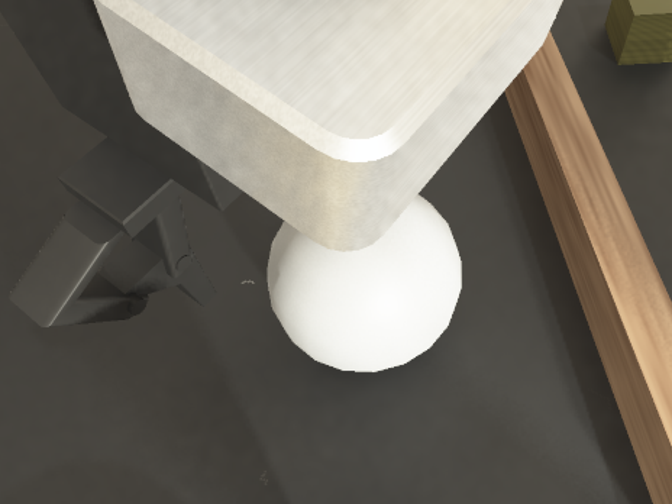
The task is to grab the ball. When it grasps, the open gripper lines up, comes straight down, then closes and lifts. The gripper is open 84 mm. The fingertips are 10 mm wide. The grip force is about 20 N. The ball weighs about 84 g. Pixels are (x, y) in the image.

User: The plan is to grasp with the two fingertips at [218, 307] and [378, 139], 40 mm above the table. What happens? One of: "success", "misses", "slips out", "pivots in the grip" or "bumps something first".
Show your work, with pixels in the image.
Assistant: Way in: clear.
The fingers overlap it by 15 mm from their tips.
They meet a corner or a slope.
That's too steep for friction to hold.
Answer: slips out
